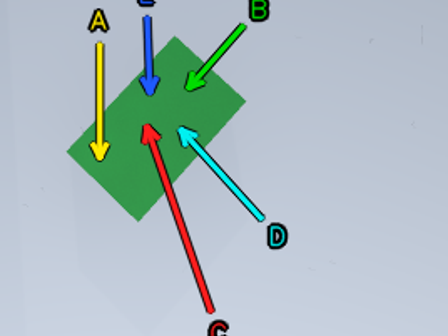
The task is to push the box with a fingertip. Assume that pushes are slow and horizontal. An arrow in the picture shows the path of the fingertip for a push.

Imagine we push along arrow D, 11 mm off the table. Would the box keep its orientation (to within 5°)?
No
